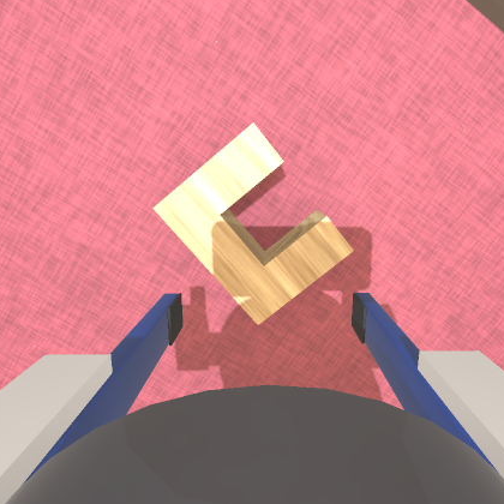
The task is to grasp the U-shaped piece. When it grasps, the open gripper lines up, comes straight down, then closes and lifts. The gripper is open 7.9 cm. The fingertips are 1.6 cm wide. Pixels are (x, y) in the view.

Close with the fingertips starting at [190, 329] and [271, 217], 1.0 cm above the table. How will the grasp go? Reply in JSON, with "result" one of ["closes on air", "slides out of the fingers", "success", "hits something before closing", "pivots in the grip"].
{"result": "success"}
